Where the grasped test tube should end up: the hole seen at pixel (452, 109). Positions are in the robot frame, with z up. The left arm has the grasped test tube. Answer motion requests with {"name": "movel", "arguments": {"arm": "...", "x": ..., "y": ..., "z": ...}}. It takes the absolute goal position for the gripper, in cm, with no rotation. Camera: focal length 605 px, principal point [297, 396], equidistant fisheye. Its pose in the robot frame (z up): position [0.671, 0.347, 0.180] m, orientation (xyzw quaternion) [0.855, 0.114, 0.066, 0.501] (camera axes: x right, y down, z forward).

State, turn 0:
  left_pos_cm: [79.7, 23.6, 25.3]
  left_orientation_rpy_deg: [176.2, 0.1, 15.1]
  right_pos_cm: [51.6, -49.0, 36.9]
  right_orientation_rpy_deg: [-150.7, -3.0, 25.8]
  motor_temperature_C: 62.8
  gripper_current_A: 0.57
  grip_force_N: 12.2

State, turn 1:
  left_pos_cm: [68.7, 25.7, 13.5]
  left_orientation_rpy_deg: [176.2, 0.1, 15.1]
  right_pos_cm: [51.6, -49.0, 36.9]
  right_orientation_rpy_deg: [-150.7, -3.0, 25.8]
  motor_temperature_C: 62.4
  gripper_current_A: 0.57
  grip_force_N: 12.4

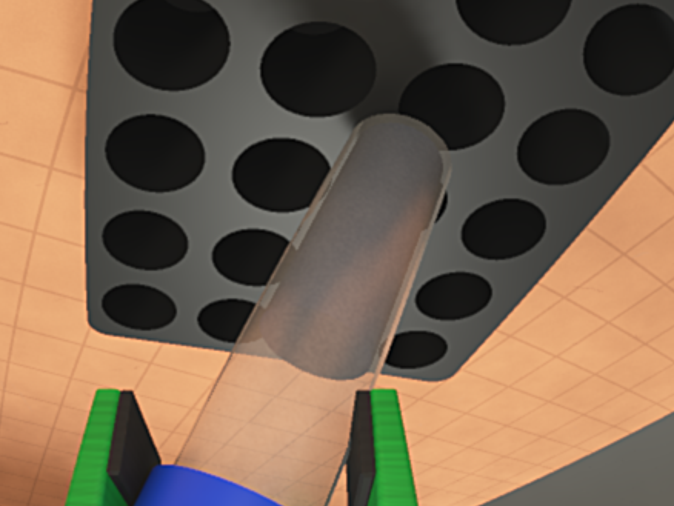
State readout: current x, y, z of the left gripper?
[68.7, 25.7, 13.5]

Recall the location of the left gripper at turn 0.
[79.7, 23.6, 25.3]

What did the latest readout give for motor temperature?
62.4 C

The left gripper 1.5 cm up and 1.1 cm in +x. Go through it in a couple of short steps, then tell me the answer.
Now at [68.7, 25.7, 13.5]
Move by [1.1, 0.0, 1.5]
x: 68.7 + 1.1 = 69.8
y: 25.7 + 0.0 = 25.7
z: 13.5 + 1.5 = 15.0
Final answer: {"name": "movel", "arguments": {"arm": "left", "x": 69.8, "y": 25.7, "z": 15.0}}

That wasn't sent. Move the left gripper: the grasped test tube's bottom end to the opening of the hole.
{"name": "movel", "arguments": {"arm": "left", "x": 69.8, "y": 26.9, "z": 12.4}}
